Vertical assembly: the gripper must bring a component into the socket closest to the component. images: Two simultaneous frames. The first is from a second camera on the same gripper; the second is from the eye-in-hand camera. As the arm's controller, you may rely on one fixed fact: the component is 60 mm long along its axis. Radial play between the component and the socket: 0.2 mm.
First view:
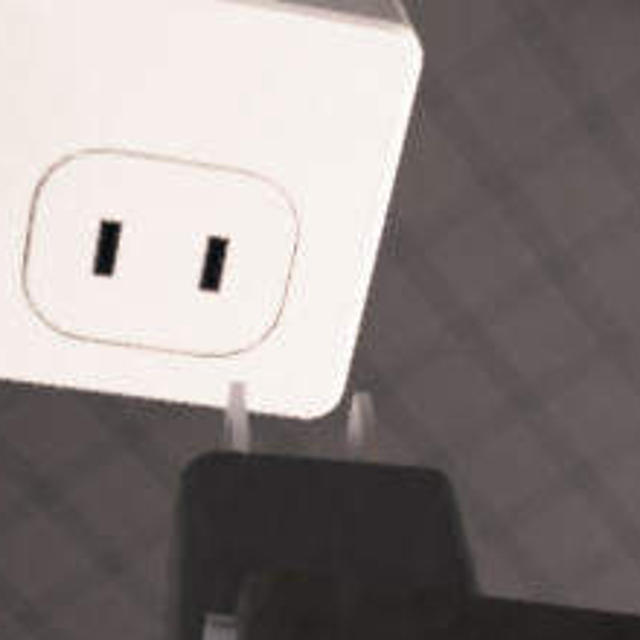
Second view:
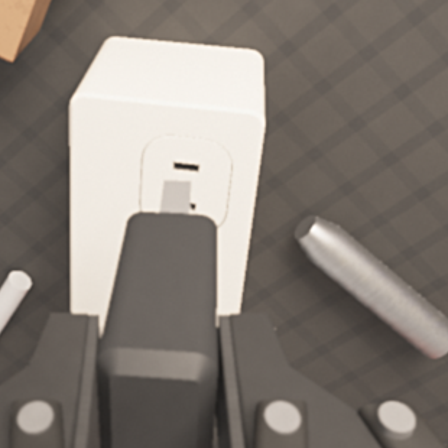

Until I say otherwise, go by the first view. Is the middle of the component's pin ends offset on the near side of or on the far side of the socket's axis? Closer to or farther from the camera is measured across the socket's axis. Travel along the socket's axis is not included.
Far side
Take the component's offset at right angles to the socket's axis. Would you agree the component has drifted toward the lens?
No
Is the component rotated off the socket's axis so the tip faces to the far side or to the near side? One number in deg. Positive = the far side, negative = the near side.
-3
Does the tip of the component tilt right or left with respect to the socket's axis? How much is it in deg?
0 degrees
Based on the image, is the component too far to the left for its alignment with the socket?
No
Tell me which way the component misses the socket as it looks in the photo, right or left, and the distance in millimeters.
Right, 14 millimeters
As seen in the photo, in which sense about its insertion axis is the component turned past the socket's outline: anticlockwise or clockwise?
anticlockwise
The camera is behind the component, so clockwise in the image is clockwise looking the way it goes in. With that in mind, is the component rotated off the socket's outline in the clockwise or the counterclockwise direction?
It's rotated off in the counterclockwise direction.
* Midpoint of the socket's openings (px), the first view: (160, 256)
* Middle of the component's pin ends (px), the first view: (295, 410)
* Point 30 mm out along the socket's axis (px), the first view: (157, 384)
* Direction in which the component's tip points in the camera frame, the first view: [-0.10, -0.45, 0.89]
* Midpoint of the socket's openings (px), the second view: (184, 186)
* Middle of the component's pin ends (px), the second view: (177, 205)
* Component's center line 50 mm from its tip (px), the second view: (159, 373)
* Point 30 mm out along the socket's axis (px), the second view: (173, 252)
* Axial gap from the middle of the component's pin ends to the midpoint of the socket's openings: 31 mm
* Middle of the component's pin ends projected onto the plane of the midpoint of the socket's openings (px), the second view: (189, 142)
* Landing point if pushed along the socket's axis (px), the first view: (277, 275)
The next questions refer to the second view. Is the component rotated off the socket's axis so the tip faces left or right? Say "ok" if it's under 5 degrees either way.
ok
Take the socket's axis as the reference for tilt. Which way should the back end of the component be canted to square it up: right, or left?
It should be canted left.
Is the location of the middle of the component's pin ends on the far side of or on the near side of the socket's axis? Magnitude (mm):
Near side, 14 mm
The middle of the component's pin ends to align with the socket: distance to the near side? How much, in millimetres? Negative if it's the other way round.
-14
